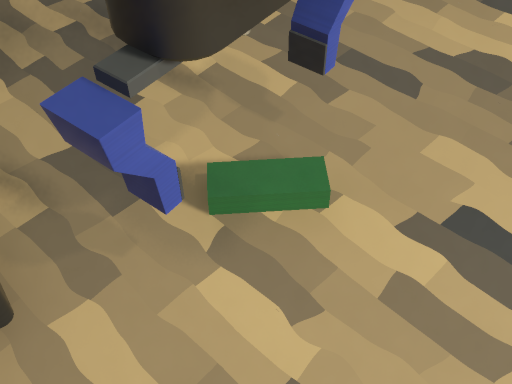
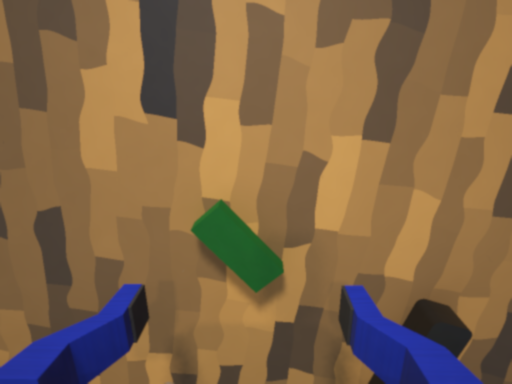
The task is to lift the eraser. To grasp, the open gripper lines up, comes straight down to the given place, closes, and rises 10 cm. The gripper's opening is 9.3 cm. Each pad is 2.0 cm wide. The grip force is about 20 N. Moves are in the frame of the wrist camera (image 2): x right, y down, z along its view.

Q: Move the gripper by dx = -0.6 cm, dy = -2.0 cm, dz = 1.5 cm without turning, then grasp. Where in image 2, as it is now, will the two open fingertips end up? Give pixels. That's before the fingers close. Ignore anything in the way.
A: (146, 253) and (320, 254)

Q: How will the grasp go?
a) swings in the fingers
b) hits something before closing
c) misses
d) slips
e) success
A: c

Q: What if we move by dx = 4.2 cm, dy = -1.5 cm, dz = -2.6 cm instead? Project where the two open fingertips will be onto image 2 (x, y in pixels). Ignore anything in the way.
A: (229, 287) and (464, 288)

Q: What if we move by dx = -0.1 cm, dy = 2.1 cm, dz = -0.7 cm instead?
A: (140, 351) and (341, 353)

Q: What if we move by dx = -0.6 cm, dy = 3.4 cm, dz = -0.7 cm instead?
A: (129, 380) and (331, 383)

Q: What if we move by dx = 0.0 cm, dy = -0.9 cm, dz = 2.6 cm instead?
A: (163, 270) and (327, 270)
